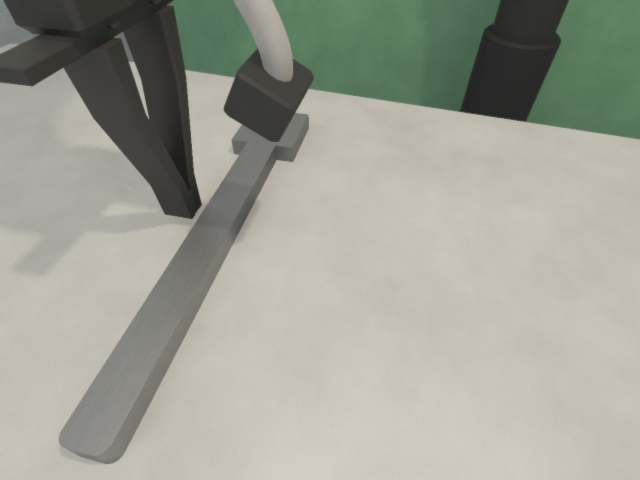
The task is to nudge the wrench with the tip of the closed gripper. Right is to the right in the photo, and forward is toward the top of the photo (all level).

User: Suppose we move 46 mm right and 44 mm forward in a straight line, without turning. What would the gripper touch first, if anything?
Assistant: The wrench
